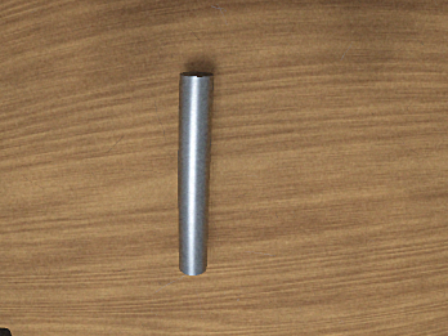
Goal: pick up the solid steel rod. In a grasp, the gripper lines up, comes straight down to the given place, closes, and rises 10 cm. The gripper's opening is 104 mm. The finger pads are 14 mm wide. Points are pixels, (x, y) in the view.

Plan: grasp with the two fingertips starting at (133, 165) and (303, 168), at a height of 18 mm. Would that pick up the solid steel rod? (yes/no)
no
